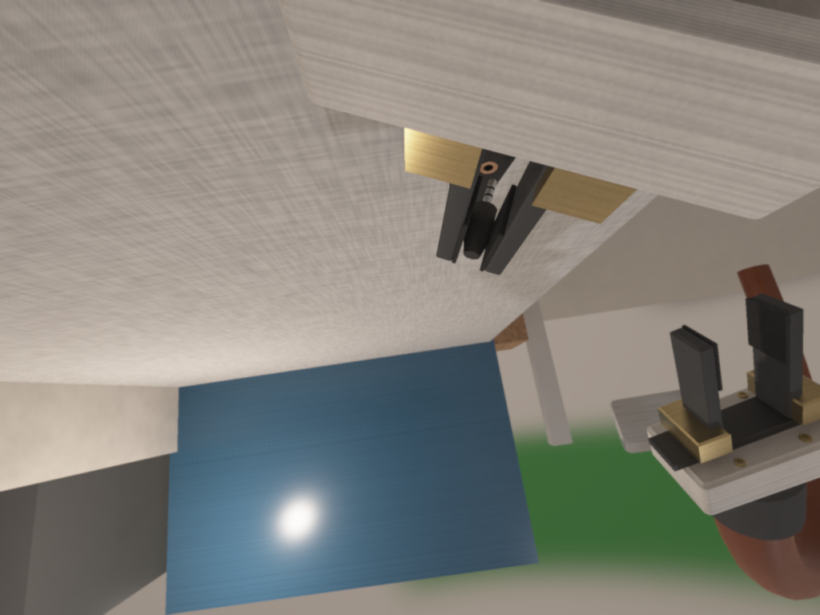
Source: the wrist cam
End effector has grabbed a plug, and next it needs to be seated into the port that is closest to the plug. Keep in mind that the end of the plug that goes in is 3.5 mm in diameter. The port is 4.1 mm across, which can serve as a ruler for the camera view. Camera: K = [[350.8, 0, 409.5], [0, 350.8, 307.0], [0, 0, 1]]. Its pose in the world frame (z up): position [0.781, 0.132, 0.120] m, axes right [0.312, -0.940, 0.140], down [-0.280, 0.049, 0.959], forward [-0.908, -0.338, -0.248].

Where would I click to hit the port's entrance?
[488, 167]

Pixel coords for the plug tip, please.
[492, 180]

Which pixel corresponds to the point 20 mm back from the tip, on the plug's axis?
[481, 221]

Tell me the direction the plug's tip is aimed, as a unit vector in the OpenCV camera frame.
[0.30, -0.92, 0.26]

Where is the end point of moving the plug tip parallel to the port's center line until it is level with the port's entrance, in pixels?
[492, 169]

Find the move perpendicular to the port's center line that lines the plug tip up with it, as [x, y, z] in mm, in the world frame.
[0.4, 2.0, -0.3]

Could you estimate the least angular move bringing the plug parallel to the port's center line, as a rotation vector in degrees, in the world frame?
[16, 5, -1]

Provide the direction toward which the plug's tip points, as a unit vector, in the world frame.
[0.11, -0.41, -0.90]

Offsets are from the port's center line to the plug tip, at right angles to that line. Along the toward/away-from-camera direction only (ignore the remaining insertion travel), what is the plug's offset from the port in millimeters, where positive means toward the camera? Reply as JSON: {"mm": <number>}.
{"mm": -1.4}

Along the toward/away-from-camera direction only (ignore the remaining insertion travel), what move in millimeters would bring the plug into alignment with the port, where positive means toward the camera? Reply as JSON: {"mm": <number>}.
{"mm": 1.4}

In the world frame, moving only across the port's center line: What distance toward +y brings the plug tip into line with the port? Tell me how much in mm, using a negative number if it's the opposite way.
2.0

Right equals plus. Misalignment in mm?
1.5 mm

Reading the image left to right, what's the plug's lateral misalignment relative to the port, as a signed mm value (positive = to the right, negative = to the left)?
+1.5 mm
